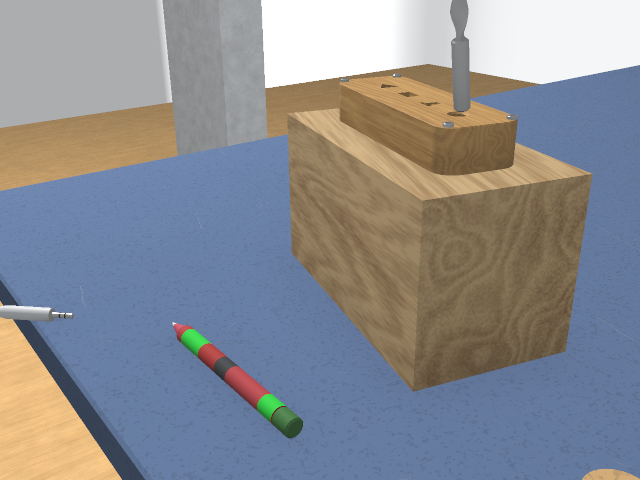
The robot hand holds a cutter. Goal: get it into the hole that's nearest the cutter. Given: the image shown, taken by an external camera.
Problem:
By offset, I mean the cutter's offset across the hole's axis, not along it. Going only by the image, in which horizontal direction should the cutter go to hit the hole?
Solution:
Leftward

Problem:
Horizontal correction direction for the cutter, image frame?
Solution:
left

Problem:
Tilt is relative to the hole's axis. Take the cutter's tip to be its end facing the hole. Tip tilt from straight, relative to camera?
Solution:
11.3° away from the camera.

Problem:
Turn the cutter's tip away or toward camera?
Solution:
toward

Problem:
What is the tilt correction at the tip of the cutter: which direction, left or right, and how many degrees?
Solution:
Left, 5.2°

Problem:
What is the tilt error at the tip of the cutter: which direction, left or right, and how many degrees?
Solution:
Right, 5.2°
